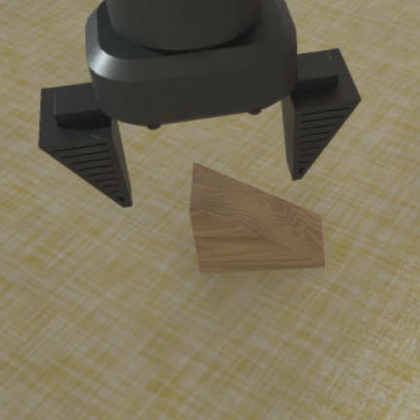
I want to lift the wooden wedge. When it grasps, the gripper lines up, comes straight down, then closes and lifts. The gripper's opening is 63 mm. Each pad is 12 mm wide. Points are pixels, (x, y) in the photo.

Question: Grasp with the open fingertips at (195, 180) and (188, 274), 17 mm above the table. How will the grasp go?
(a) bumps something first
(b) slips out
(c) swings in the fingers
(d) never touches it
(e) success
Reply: e
